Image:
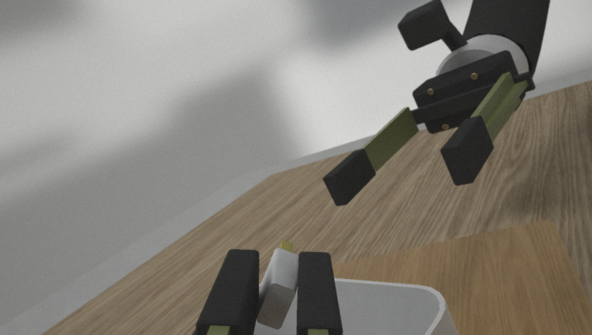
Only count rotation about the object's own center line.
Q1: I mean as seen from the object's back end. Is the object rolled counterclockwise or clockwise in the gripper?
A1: clockwise

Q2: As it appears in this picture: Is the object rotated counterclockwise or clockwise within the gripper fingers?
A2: clockwise

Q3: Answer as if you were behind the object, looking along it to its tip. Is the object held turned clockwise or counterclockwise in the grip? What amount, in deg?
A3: 20° clockwise
